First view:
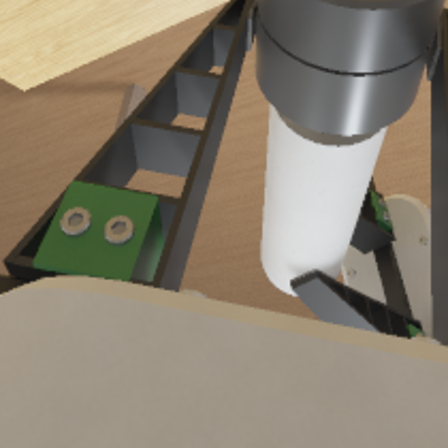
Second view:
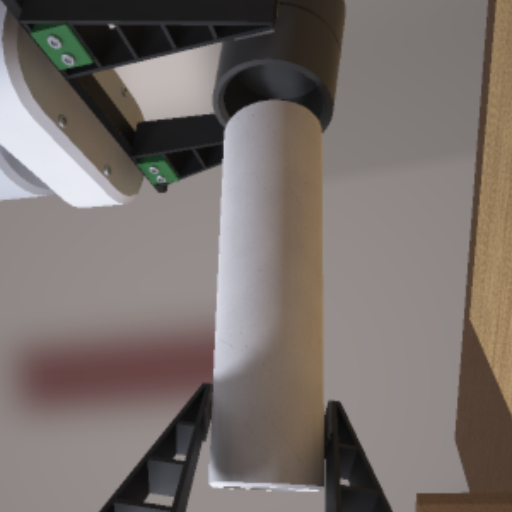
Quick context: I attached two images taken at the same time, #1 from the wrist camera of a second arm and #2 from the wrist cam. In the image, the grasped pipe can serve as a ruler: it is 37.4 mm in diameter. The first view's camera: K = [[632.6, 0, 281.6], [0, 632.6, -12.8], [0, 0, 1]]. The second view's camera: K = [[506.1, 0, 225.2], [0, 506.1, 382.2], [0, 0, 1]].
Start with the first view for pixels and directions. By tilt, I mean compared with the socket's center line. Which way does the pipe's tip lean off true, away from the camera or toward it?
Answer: Toward
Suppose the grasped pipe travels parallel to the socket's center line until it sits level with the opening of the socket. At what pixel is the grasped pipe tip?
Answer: (337, 62)
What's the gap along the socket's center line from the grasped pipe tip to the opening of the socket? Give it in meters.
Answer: 0.0128 m
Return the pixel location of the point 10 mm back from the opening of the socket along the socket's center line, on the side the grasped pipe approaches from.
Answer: (332, 90)
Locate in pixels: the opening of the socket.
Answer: (336, 67)
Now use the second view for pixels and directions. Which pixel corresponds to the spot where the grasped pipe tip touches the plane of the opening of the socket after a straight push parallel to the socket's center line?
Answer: (277, 108)
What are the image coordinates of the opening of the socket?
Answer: (272, 109)
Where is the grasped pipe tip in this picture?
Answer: (272, 137)
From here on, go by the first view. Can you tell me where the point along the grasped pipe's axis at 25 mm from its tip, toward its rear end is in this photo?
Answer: (324, 133)
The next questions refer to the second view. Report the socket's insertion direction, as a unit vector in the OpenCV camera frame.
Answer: [0.15, -0.97, 0.19]
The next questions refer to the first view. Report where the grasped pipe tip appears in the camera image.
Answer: (332, 91)
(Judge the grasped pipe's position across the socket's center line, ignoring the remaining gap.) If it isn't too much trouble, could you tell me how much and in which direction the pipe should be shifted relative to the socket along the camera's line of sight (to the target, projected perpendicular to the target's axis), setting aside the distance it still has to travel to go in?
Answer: 2.0 mm toward the camera
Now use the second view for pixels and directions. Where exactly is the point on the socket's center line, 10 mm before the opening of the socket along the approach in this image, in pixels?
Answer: (268, 131)
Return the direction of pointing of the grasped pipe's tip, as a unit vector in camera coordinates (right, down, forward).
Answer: [0.04, -0.97, 0.23]
